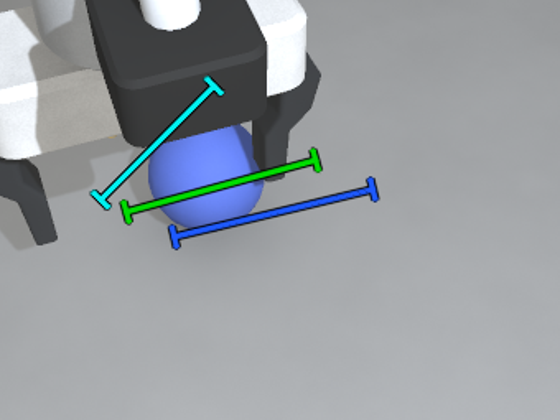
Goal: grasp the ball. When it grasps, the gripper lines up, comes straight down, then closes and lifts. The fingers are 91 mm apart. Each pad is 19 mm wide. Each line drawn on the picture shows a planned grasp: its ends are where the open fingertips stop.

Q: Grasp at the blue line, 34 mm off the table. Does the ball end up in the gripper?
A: No.
